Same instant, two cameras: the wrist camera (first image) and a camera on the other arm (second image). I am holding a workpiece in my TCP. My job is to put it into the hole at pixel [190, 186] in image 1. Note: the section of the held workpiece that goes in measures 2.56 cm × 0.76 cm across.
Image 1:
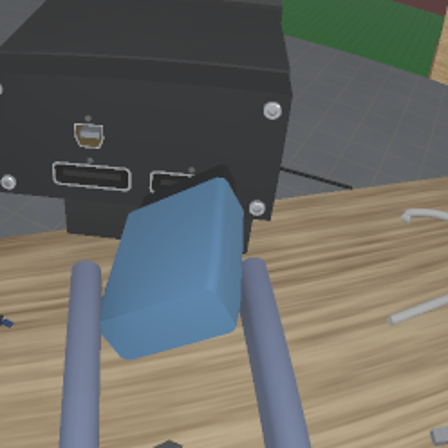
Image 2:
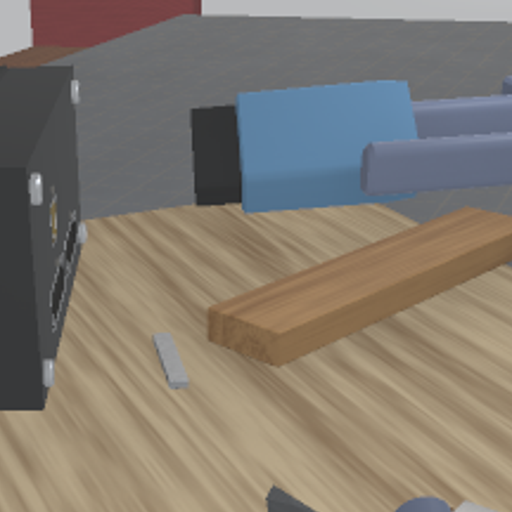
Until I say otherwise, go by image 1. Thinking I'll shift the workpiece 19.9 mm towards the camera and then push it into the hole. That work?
No. That move goes the wrong way. Tilt the workpiece's tail end 3° away from the camera, pivoting on its leading end. Roll it 32° clockwise, as seen from its tail end. Move the workpiece 19.9 mm away from the camera. Then push it straight in.

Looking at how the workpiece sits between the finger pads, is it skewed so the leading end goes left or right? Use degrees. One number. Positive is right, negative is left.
11

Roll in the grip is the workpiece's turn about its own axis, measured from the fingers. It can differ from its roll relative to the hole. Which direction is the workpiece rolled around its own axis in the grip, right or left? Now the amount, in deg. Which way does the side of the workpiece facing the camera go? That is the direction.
left, 31°
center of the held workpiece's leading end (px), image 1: (188, 191)
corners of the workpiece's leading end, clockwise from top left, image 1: (141, 196), (225, 162), (237, 185), (155, 217)
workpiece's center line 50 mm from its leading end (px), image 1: (164, 326)
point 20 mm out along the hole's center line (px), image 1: (184, 224)
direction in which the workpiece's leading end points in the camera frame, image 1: [0.19, -0.59, 0.78]
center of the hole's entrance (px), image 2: (71, 241)
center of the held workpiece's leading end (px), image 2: (192, 157)
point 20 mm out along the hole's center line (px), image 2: (152, 240)
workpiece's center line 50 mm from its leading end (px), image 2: (409, 138)
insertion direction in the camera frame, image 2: [-1.00, 0.00, 0.08]
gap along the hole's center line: 30.0 mm
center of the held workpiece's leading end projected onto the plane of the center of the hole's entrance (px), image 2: (67, 160)
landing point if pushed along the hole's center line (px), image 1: (197, 134)

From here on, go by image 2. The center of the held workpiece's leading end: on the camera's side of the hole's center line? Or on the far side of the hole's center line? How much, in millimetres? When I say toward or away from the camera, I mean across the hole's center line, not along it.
camera's side, 4.6 mm

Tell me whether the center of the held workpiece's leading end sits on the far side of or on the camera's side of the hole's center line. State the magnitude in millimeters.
camera's side, 4.6 mm

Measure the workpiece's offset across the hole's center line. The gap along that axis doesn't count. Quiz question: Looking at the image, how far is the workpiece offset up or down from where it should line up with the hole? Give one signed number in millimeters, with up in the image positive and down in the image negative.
+19.4 mm

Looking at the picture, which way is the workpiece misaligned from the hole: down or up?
Up

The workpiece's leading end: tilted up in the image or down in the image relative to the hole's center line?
down

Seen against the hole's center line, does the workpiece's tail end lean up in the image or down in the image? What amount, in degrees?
up, 3°
